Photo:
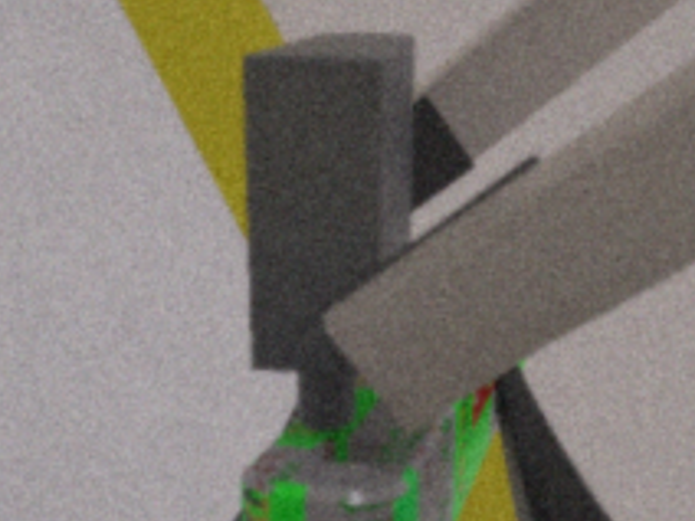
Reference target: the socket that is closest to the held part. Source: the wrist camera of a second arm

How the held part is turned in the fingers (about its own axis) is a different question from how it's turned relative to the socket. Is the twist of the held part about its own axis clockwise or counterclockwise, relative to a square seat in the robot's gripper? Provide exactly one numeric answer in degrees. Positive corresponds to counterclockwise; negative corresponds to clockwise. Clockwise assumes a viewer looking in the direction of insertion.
-14.0
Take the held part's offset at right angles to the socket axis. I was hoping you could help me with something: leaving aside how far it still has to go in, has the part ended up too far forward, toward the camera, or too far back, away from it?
back
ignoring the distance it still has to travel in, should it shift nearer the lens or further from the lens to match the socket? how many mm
nearer the lens, 7.4 mm
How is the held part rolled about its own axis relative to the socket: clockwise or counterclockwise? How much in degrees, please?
counterclockwise, 9.9°
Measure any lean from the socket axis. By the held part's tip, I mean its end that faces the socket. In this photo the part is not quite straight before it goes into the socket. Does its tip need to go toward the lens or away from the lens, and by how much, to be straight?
Toward the lens, 4.7°
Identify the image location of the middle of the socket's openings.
[388, 399]
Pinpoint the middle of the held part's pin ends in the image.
[346, 364]
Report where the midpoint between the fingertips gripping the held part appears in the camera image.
[332, 282]
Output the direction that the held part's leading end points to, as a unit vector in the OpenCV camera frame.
[-0.02, 0.96, 0.29]
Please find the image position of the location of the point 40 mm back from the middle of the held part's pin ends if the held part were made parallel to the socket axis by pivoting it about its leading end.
[347, 73]
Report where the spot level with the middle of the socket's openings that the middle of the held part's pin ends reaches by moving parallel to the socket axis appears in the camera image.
[346, 381]
